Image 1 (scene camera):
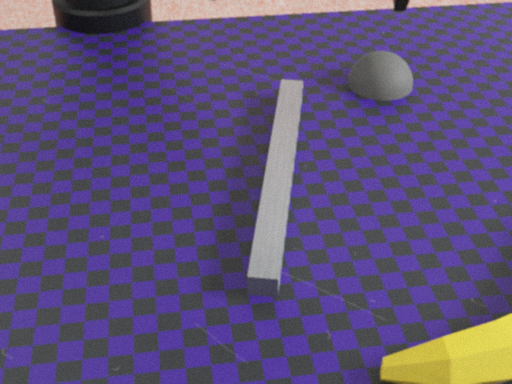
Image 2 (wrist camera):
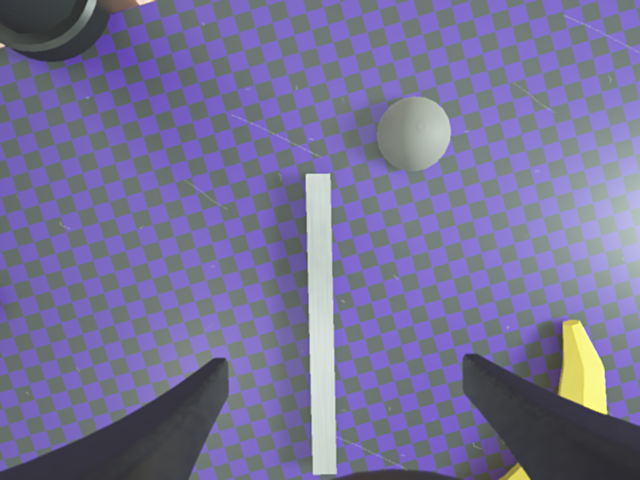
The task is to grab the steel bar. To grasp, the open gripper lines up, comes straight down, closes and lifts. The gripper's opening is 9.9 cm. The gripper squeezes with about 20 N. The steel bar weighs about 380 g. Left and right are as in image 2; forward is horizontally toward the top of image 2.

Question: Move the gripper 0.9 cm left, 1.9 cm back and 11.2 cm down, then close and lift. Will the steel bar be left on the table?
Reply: No

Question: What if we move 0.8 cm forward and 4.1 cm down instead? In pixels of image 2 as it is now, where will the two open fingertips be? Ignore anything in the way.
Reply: [246, 329] and [433, 325]

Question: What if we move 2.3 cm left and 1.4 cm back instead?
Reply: [176, 408] and [408, 405]

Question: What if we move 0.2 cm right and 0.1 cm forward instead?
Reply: [232, 374] and [466, 370]

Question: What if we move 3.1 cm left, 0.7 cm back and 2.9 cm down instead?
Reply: [180, 366] and [378, 363]
